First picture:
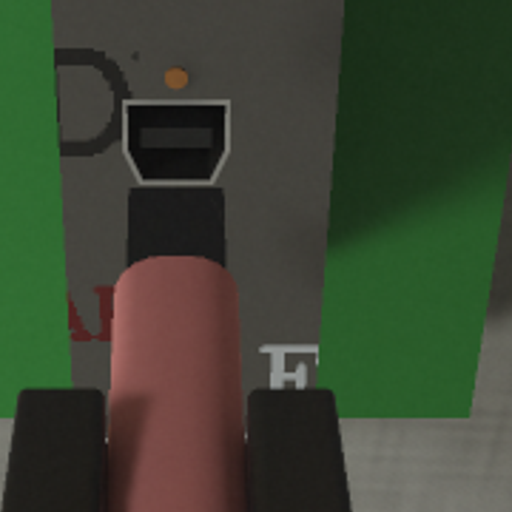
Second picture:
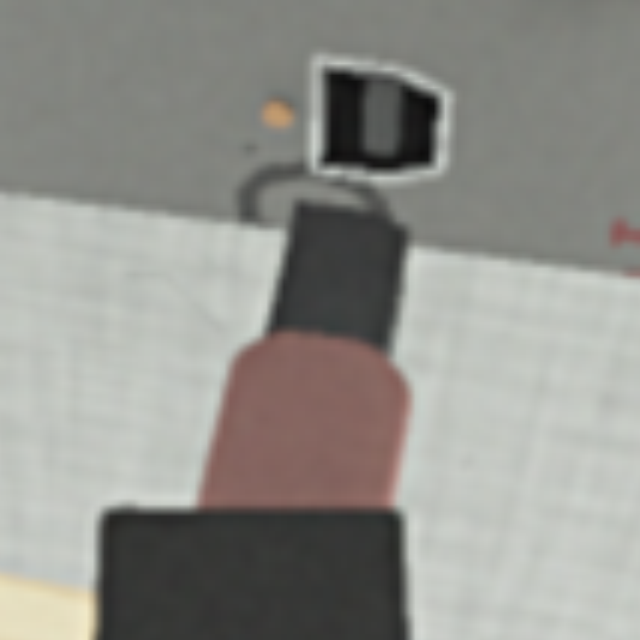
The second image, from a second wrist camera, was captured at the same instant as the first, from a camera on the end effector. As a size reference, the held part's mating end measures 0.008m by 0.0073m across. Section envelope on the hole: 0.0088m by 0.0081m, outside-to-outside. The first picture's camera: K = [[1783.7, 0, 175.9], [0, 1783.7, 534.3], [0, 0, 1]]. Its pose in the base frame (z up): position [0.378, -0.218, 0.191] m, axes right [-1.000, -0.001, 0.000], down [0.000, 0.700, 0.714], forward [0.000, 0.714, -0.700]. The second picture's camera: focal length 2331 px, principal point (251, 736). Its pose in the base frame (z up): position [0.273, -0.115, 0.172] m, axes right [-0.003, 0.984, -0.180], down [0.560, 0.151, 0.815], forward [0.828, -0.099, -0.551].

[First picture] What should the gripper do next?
It's lined up and straight, so push it straight in.

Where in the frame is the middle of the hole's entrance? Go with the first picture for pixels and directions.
(176, 143)

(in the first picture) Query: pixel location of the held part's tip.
(176, 221)

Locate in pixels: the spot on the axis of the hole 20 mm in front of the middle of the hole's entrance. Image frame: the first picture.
(176, 278)

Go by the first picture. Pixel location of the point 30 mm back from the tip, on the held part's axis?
(176, 459)

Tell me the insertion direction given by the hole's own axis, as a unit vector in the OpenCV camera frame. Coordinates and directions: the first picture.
[0.00, -0.71, 0.70]

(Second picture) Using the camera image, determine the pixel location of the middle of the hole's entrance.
(379, 124)

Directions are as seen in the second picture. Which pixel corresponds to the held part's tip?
(351, 251)

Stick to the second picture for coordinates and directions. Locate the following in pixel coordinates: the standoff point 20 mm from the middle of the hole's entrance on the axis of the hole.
(331, 343)

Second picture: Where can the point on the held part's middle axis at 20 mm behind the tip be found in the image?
(298, 491)

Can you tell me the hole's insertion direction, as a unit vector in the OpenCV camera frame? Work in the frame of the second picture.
[0.18, -0.81, 0.55]

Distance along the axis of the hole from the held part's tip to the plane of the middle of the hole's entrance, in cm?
1.19 cm

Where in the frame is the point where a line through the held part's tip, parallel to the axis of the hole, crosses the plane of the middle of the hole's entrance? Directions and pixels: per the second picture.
(379, 124)

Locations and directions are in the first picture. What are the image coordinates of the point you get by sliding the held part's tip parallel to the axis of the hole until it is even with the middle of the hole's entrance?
(176, 143)
